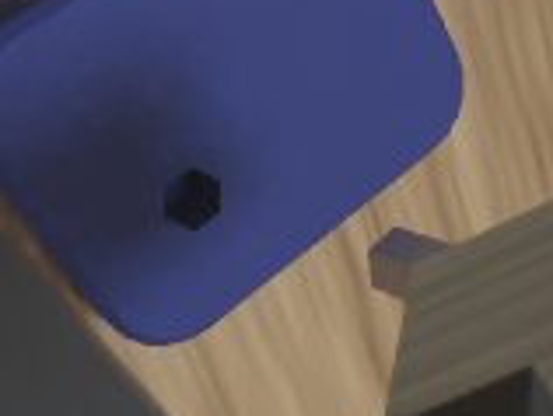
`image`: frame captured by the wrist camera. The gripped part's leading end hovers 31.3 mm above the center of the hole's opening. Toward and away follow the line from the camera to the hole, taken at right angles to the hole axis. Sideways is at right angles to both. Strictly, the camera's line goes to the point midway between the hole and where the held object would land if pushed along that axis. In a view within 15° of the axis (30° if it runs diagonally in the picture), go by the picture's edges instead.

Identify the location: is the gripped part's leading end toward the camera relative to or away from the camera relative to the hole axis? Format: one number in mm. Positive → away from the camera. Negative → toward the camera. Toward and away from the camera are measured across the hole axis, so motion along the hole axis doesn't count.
2.7
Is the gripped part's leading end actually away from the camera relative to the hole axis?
yes
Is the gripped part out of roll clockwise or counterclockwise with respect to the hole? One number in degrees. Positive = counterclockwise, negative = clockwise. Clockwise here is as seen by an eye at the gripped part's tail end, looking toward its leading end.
2.1
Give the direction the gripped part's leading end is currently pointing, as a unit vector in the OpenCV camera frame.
[-0.55, -0.14, 0.82]
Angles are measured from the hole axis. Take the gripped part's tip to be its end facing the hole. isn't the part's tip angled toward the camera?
no
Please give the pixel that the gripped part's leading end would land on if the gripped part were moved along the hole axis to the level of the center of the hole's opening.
(237, 172)
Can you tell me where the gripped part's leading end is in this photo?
(396, 261)
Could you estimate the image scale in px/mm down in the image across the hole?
9.7
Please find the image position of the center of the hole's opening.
(192, 200)
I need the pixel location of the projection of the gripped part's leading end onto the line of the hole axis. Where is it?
(346, 297)
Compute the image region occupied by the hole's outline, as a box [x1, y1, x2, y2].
[163, 169, 220, 230]
